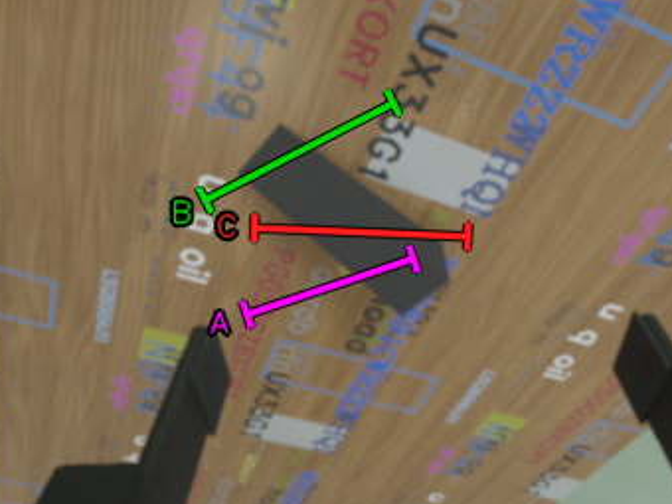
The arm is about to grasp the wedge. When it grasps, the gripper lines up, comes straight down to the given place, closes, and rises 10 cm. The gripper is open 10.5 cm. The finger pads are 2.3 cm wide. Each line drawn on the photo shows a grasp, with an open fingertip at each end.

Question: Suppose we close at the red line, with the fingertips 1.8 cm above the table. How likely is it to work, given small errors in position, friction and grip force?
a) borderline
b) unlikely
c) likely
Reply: b
